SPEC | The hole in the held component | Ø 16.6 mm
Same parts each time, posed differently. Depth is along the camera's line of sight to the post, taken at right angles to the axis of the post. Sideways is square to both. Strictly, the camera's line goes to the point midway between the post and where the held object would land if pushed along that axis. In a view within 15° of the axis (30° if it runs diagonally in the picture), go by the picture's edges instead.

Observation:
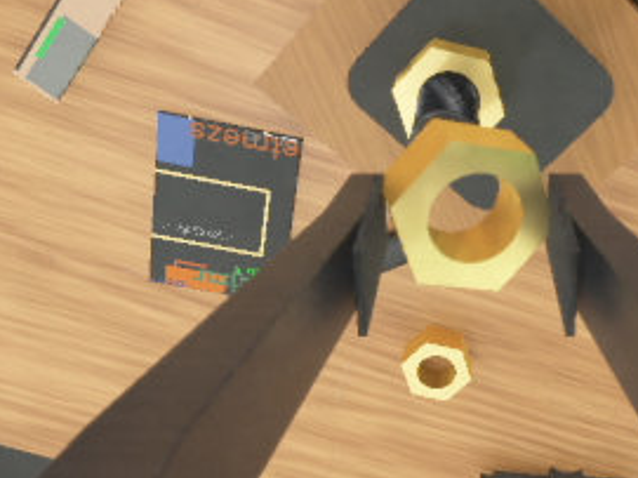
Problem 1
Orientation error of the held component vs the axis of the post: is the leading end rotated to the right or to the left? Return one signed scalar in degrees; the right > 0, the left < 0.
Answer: -15

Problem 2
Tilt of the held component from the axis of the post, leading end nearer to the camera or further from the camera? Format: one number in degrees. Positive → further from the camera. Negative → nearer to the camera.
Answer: 1

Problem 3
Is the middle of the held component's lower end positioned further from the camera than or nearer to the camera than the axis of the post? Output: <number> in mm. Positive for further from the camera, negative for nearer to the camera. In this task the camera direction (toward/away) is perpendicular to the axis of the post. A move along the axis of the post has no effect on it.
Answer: 0.2

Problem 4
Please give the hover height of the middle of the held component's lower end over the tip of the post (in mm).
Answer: 25.1 mm

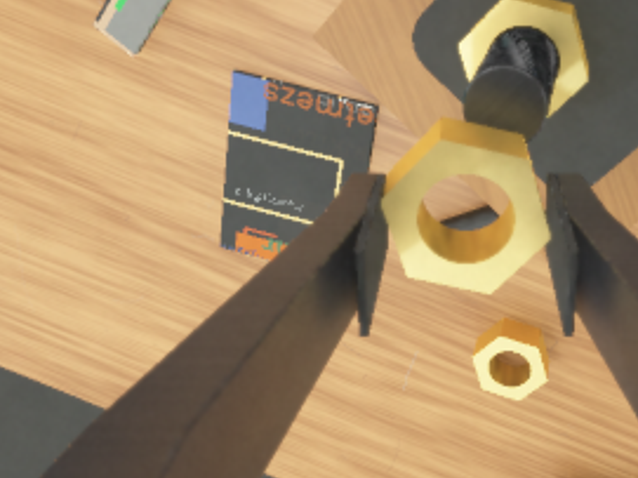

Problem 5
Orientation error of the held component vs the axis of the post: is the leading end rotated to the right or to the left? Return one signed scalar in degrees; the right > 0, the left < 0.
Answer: -8

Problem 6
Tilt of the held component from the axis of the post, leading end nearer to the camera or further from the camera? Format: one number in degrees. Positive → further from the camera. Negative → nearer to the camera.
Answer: 4

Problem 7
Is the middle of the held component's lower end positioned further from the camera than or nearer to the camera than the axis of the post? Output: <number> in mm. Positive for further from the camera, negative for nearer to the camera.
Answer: 16.5

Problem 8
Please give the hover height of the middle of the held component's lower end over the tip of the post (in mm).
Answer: 2.3 mm

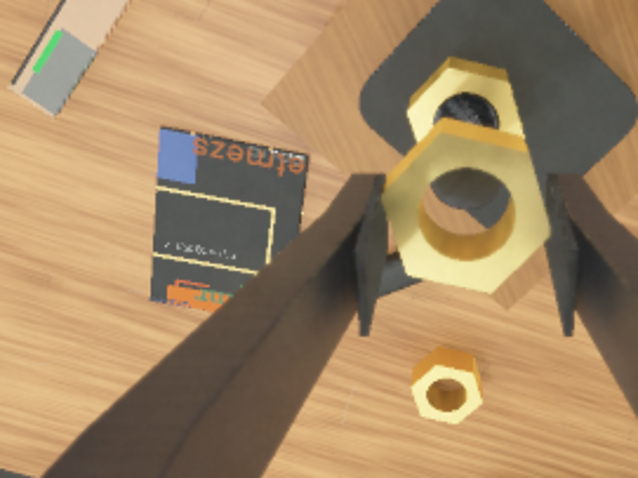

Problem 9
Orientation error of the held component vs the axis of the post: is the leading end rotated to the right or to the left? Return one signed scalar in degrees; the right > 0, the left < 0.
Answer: -1

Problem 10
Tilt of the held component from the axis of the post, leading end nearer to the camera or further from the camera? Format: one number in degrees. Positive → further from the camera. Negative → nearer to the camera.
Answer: 6

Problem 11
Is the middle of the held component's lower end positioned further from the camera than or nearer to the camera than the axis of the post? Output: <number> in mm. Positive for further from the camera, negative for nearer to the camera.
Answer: -1.6

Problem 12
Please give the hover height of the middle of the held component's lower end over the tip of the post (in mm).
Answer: 13.0 mm

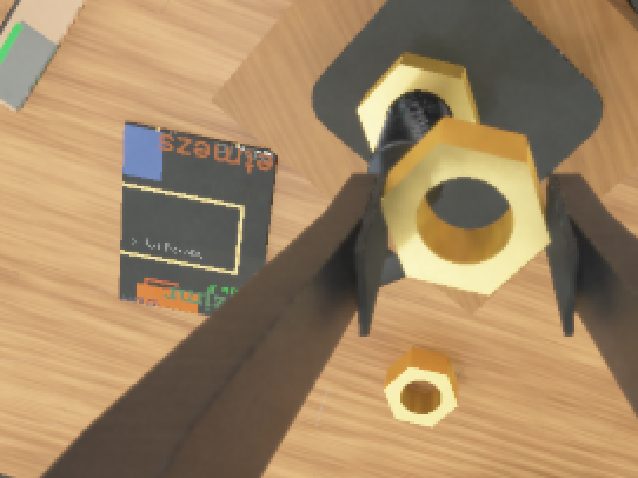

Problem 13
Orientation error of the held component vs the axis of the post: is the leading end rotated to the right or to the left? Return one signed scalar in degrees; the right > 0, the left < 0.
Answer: 2

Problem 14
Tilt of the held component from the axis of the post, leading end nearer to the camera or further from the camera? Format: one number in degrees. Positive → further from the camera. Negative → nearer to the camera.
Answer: -2

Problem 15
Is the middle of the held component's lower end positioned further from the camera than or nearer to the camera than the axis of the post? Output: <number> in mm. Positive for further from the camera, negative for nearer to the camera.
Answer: -2.1

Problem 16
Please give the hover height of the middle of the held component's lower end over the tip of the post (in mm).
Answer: 5.6 mm
